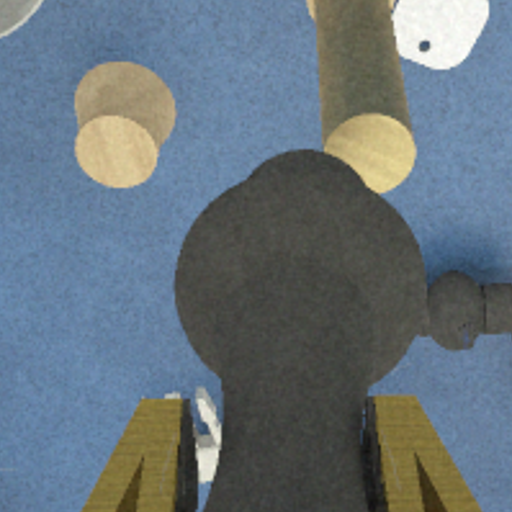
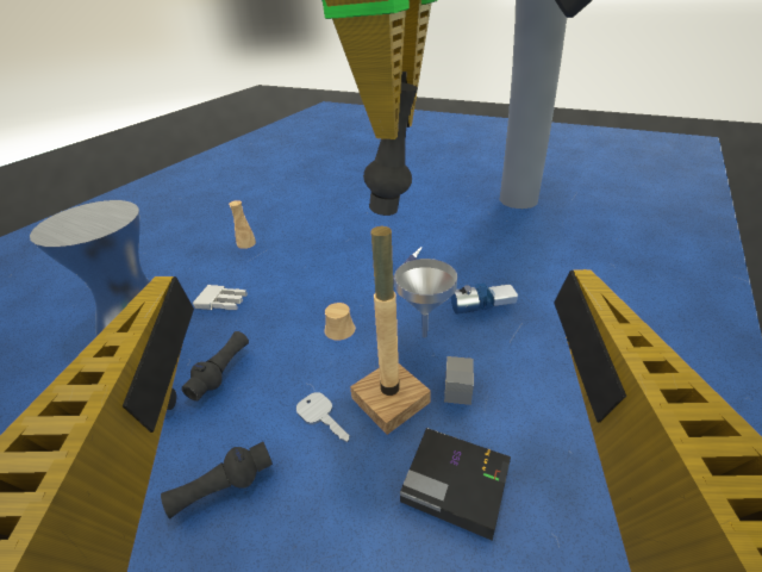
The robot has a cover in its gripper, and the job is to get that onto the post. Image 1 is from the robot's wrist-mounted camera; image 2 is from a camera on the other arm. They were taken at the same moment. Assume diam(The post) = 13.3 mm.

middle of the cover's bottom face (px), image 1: (304, 214)
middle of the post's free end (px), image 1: (369, 156)
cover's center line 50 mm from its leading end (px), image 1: (291, 438)
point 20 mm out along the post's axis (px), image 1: (378, 240)
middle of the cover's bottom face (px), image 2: (383, 208)
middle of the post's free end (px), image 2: (381, 231)
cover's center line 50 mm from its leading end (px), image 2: (394, 130)
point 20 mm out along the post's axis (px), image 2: (379, 202)
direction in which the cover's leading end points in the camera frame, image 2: [-0.12, 0.78, 0.62]
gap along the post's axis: 11.1 mm
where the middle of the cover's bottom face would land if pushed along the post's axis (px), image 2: (384, 223)
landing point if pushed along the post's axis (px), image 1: (303, 169)

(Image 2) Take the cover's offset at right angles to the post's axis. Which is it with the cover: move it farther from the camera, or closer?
Move it closer to the camera, 9.4 mm.

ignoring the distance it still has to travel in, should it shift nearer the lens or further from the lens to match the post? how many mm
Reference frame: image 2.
nearer the lens, 9.4 mm

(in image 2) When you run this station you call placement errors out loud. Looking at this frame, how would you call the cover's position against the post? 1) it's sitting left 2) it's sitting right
2

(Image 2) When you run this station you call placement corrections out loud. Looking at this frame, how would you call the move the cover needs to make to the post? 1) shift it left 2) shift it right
1

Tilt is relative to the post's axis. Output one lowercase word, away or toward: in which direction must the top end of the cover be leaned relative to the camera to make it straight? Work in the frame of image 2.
away

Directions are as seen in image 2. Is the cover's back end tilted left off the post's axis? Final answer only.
no

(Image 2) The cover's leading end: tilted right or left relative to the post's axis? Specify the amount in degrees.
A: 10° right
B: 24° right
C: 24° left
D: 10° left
D
